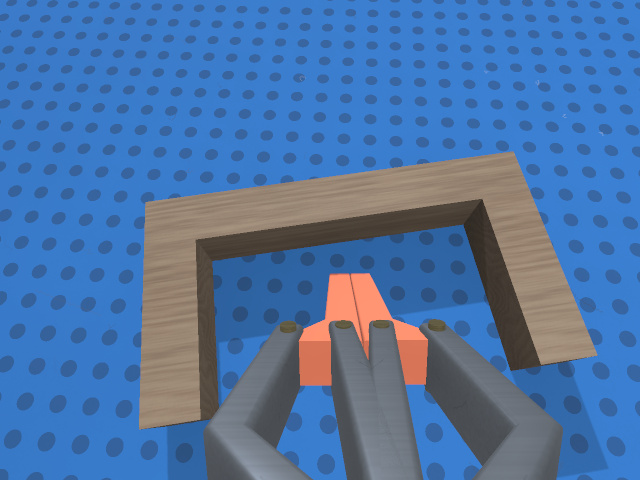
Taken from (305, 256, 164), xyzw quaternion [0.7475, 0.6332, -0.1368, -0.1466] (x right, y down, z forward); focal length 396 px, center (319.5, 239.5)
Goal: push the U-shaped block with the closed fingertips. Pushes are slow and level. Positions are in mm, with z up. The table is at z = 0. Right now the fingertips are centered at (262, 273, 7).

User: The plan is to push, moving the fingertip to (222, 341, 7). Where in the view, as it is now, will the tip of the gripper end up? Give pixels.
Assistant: (481, 183)

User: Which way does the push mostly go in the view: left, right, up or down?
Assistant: right

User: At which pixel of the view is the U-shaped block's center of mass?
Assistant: (343, 251)

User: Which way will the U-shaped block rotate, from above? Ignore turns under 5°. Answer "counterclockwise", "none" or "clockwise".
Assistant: counterclockwise
